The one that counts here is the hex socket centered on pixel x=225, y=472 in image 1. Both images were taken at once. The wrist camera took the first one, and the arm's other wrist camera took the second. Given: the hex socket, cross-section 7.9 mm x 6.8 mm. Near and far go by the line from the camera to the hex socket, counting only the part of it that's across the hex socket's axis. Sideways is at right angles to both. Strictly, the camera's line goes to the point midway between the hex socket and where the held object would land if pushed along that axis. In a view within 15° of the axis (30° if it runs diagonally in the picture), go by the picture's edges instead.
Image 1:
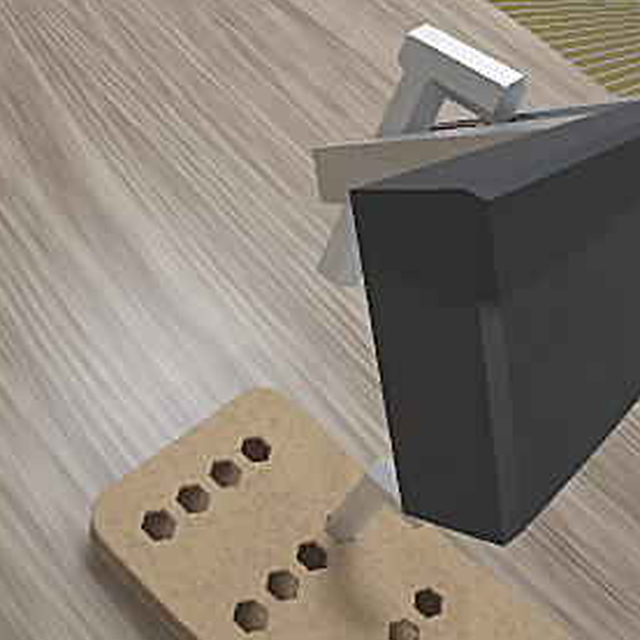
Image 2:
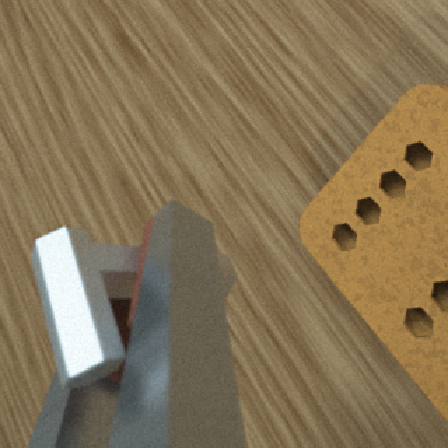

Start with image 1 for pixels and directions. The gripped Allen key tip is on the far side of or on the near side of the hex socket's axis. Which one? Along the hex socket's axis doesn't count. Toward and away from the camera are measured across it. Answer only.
near side
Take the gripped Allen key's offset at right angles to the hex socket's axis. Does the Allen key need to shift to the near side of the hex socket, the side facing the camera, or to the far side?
far
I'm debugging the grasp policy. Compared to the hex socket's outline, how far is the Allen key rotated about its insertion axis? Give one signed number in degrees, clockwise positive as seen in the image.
8.3°
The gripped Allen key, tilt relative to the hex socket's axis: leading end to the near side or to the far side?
near side
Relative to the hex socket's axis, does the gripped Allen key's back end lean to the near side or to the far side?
far side
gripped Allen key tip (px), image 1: (337, 275)
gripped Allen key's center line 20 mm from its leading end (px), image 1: (393, 152)
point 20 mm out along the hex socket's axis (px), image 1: (248, 429)
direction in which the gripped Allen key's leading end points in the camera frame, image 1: [-0.40, 0.85, 0.34]
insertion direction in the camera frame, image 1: [-0.39, 0.73, 0.56]
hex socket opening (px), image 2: (392, 184)
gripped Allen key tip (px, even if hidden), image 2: (220, 275)
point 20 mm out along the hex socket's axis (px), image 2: (361, 194)
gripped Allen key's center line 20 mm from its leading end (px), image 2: (140, 272)
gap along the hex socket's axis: 73.7 mm
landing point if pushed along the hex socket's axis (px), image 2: (388, 206)
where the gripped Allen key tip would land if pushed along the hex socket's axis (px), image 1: (220, 494)
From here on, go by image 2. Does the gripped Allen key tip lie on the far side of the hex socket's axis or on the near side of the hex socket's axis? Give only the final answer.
far side
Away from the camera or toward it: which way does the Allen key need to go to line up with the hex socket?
toward
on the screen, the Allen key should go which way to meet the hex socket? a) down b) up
b
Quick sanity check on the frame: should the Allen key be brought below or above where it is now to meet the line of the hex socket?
Above
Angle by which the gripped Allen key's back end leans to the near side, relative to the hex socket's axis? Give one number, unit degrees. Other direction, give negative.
8.6
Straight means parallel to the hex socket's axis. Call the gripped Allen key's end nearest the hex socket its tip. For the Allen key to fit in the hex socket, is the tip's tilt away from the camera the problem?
Yes
